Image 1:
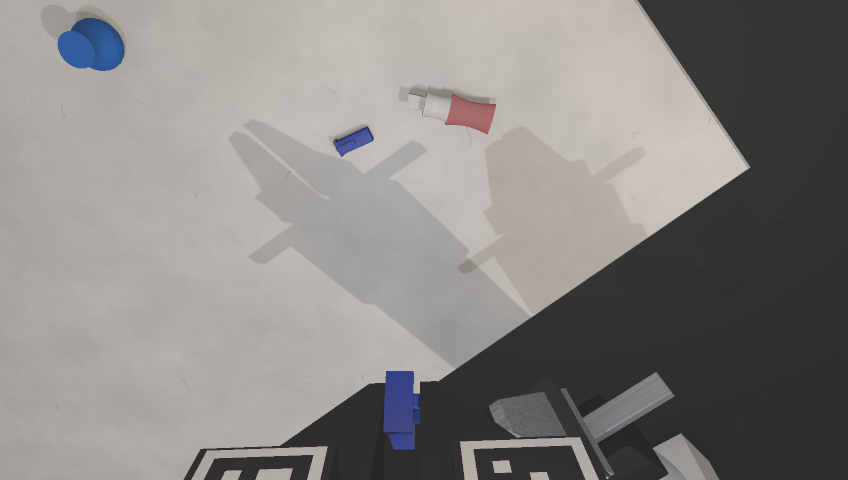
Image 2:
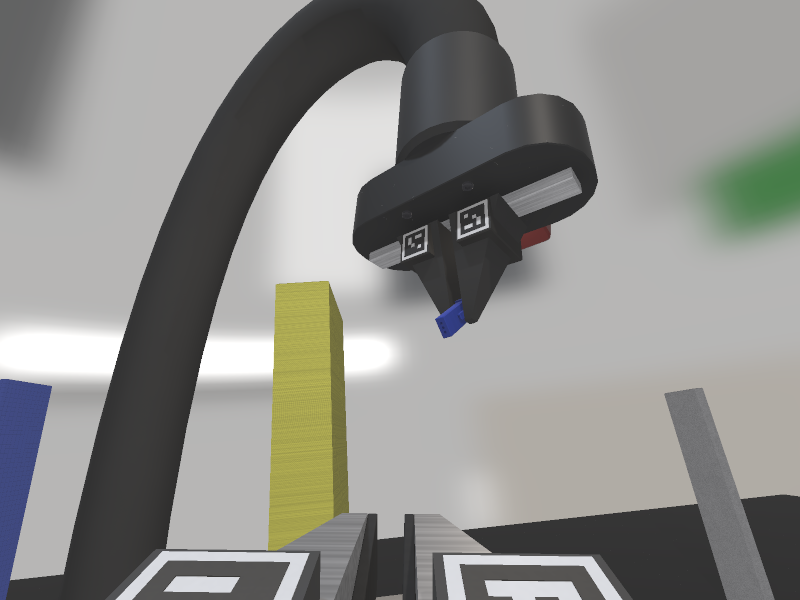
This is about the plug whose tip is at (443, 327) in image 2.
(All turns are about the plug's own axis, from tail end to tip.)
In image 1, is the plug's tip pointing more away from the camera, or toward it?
Away
